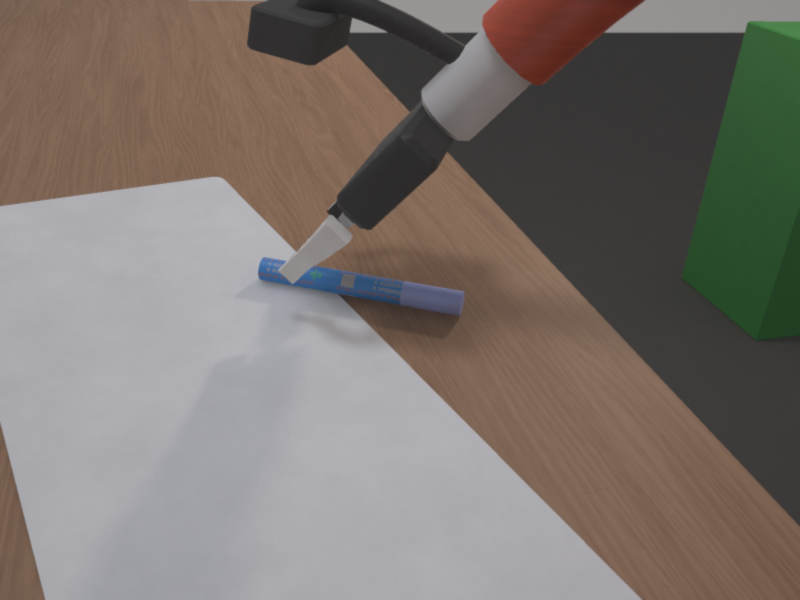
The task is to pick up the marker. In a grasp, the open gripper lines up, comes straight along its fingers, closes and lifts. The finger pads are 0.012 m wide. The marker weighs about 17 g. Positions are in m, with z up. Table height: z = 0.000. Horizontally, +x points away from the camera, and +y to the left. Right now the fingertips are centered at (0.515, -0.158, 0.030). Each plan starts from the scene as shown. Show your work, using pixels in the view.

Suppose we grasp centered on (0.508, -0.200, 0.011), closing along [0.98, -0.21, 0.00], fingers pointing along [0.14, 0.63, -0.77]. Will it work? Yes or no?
Open fingertips: (355, 309) and (388, 248)
Their height above the table: 0.011 m
Way in: clear.
The fingers overlap it by 0.012 m from their tips.
Width at the pads: 0.015 m
Once gripped, the pads press on it about 5° from head-on.
Weight: about 17 g
Center of mass: (360, 285)
The pads can hold that.
Answer: Yes

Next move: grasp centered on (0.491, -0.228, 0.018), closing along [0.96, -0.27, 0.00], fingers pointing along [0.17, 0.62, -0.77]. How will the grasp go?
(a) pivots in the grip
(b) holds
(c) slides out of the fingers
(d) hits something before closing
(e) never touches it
Open fingertips: (396, 315) and (431, 253)
Their height above the table: 0.018 m
Way in: clear.
The fingers overlap it by 0.003 m from their tips.
They meet a corner or a slope.
That's too steep for friction to hold.
Answer: c

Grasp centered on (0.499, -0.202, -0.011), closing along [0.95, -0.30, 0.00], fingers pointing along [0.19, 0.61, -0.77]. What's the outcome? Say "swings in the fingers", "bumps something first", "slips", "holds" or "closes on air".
Open fingertips: (351, 345) and (394, 282)
Their height above the table: -0.011 m
Way in: a finger hits the table at (375, 338).
Answer: bumps something first

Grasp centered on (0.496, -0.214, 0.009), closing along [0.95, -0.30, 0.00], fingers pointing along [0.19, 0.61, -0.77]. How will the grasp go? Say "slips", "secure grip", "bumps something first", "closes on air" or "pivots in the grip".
Open fingertips: (371, 321) and (412, 260)
Their height above the table: 0.009 m
Way in: clear.
The fingers overlap it by 0.014 m from their tips.
Width at the pads: 0.015 m
Once gripped, the pads press on it head-on.
Weight: about 17 g
Center of mass: (360, 285)
The pads can hold that.
Answer: secure grip

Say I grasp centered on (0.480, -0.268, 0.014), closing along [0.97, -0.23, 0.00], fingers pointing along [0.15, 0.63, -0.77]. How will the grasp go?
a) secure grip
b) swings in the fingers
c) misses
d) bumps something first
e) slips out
Open fingertips: (466, 334) and (487, 268)
Their height above the table: 0.014 m
Way in: clear.
Between the pads: nothing. They close 0.008 m short of it.
Answer: c
